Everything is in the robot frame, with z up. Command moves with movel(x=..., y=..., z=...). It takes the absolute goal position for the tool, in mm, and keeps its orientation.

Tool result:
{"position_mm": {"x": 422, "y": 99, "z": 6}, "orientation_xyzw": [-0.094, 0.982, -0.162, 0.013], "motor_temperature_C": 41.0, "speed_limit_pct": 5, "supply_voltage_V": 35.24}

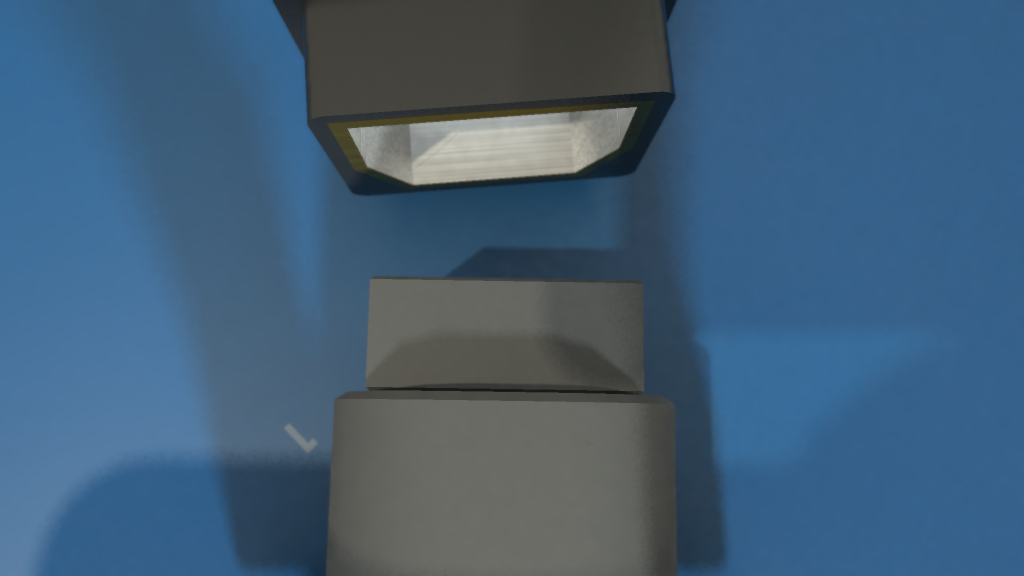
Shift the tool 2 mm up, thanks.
movel(x=422, y=99, z=8)
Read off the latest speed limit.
5%
